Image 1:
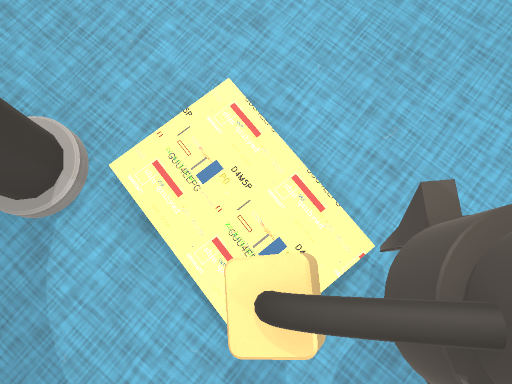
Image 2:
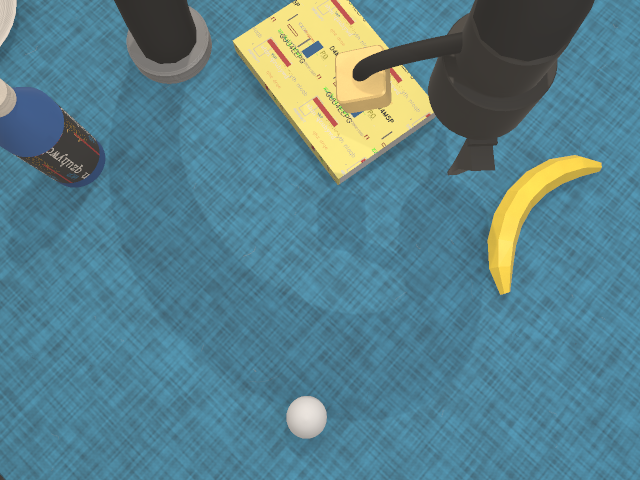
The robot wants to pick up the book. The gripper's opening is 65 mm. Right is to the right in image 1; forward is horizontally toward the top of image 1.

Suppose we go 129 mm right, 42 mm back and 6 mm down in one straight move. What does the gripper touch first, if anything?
The banana
